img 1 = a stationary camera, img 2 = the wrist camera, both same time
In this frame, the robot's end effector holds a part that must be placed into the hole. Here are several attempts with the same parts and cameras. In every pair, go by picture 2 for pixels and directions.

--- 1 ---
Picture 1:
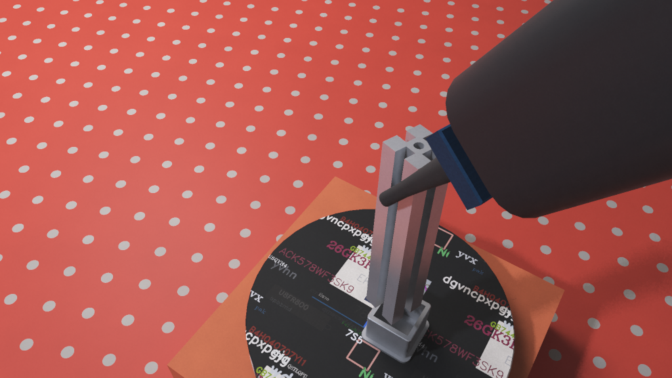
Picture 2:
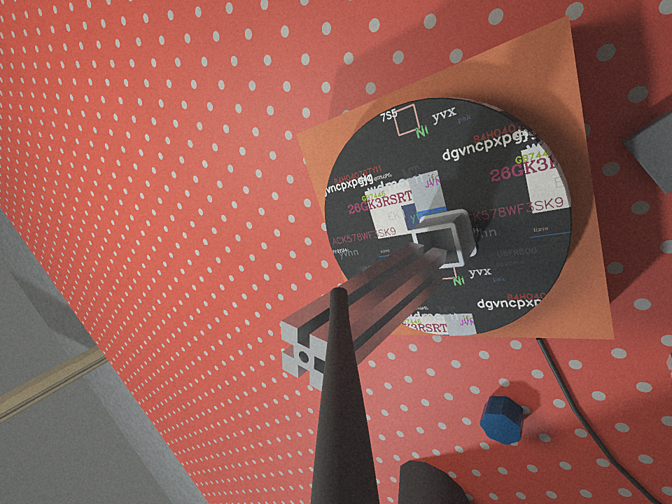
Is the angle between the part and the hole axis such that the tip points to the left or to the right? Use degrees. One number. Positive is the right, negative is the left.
+5
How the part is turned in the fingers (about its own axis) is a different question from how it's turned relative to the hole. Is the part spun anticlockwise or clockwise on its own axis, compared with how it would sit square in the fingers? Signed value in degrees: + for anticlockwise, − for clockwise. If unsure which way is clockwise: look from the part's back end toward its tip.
0
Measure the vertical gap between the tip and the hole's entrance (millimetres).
13

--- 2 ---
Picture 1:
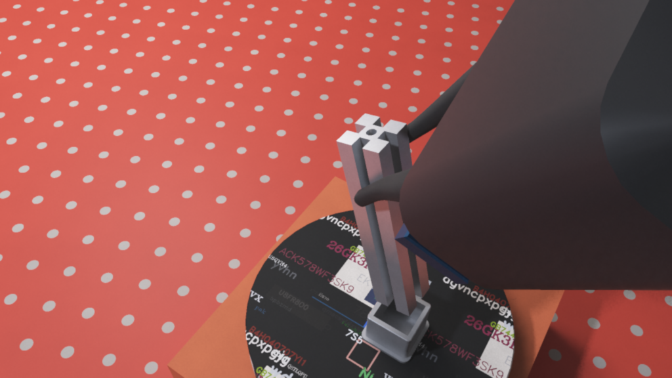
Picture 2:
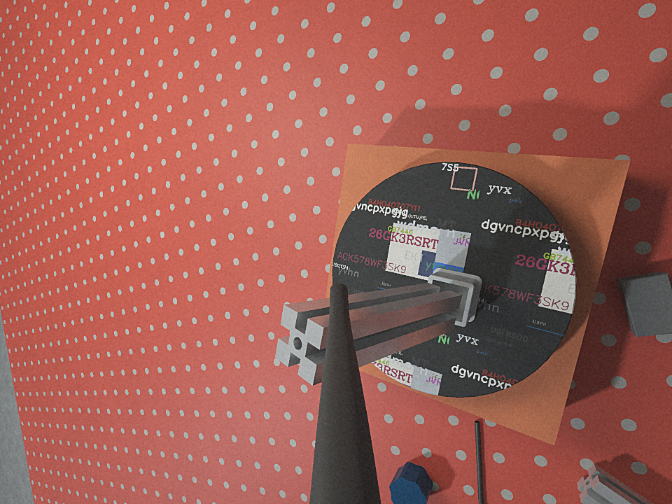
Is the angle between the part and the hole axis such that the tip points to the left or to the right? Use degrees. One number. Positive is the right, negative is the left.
+15
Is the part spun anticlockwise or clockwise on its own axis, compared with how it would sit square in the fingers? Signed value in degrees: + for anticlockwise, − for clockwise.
+1
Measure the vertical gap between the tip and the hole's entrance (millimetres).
17

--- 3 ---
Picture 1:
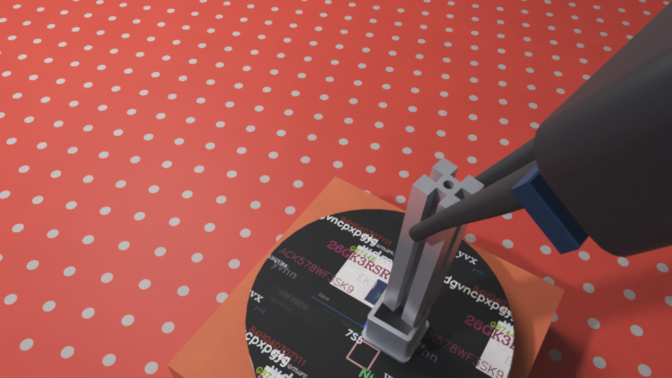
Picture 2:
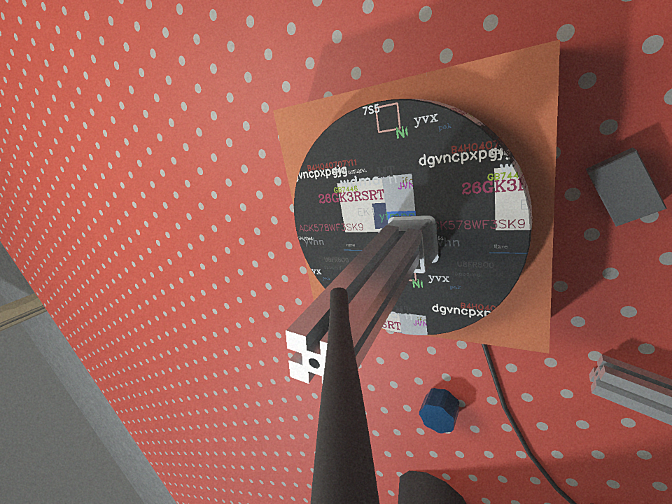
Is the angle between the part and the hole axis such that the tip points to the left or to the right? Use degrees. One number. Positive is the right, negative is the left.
-3
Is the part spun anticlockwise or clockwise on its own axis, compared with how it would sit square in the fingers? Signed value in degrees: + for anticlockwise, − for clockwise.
0
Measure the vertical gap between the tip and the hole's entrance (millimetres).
3

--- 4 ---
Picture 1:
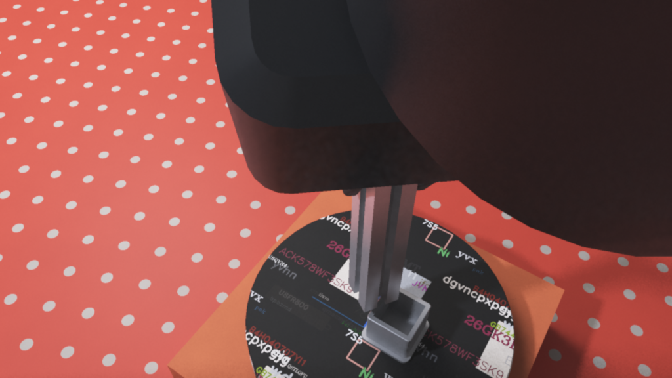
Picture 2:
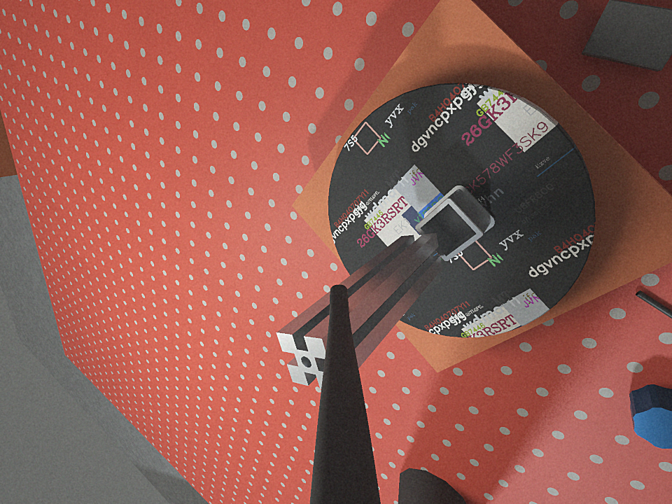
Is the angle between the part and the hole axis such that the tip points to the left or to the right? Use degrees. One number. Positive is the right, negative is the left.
+2
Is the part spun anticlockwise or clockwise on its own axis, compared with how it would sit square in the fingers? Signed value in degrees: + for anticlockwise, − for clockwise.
+16
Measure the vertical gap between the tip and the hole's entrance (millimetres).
5

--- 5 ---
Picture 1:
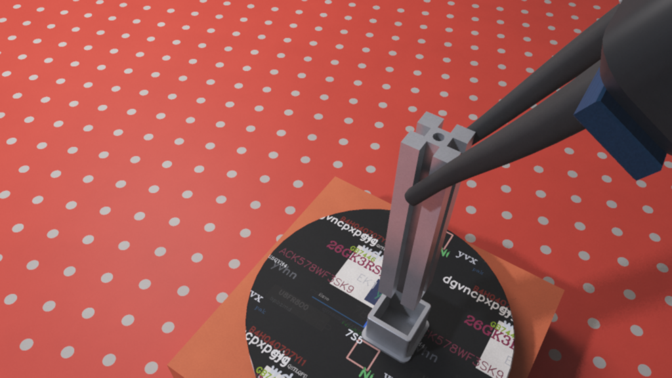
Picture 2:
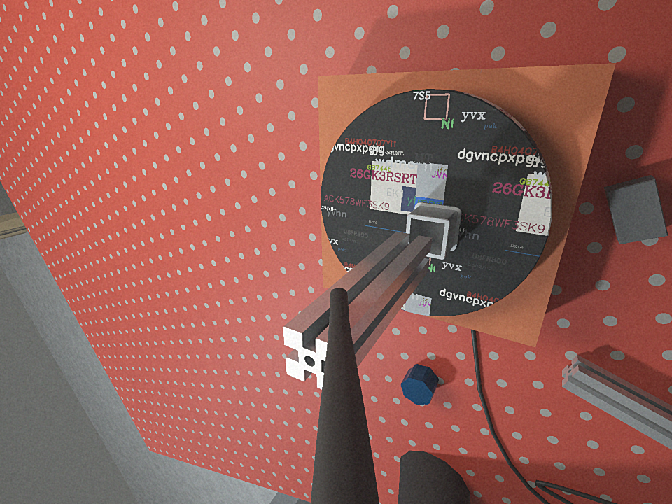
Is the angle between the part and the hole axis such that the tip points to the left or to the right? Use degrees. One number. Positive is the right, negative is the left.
0
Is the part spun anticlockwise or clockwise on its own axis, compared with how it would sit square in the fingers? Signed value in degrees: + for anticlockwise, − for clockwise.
0
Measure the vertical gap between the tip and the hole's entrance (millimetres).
25
